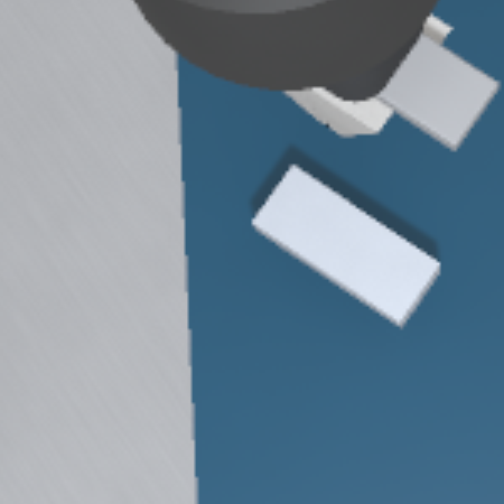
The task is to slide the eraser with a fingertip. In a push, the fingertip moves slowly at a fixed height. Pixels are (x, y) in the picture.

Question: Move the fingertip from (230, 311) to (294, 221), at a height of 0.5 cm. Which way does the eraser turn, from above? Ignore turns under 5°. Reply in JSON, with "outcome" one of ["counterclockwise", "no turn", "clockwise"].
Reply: {"outcome": "clockwise"}
